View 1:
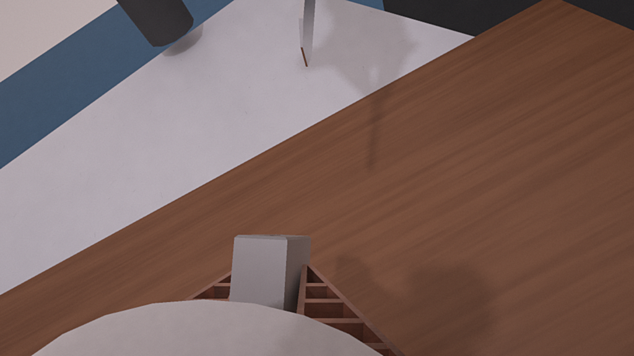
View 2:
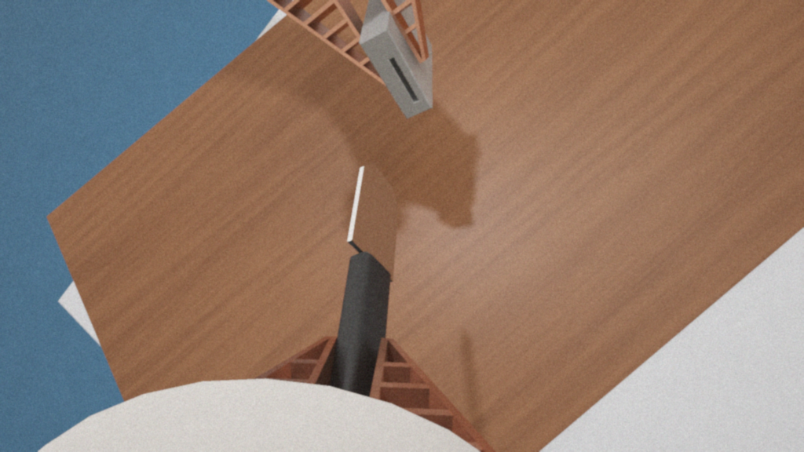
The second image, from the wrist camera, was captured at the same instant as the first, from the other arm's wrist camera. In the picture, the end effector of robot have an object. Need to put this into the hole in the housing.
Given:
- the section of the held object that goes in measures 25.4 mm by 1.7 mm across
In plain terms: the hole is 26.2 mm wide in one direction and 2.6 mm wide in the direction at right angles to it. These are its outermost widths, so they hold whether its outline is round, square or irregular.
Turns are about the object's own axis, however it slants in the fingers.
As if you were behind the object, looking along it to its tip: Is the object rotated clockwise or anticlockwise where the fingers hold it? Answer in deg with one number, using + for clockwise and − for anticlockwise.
-30

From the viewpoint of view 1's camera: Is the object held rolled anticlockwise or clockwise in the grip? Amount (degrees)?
30 deg clockwise

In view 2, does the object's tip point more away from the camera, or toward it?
away
